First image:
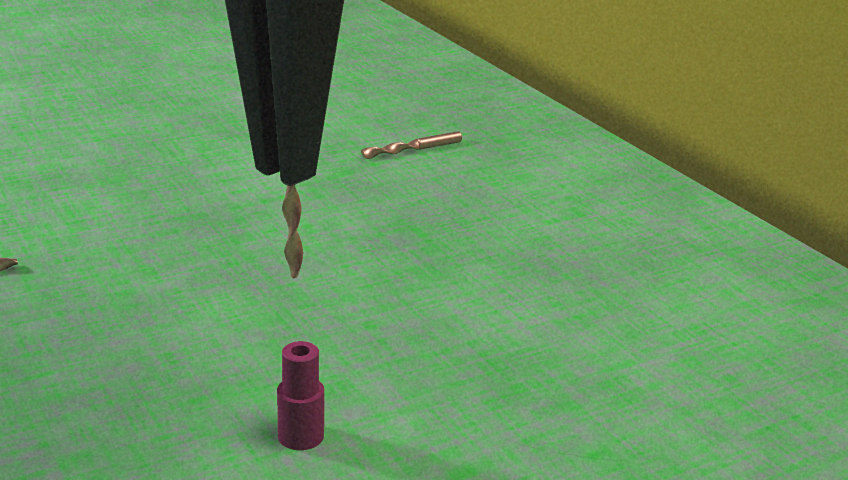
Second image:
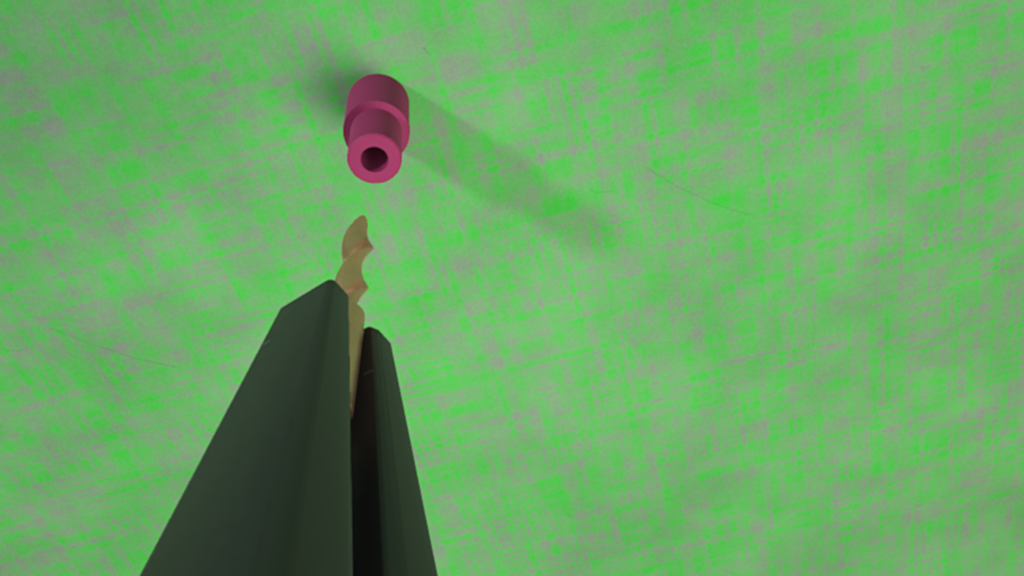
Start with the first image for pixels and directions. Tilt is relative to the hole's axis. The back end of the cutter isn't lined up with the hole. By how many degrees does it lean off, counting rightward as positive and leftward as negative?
-2°

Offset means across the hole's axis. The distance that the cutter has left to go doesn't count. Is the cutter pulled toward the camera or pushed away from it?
pulled

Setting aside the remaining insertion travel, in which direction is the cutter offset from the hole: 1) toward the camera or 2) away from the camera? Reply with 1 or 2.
1

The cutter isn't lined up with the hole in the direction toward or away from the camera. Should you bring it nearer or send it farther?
Farther

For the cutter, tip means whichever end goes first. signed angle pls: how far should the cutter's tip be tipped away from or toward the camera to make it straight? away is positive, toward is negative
+2°

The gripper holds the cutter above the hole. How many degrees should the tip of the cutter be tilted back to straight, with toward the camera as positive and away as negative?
-2°

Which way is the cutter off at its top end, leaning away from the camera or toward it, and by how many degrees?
Away from the camera, 2°

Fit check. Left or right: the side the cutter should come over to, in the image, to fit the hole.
Right
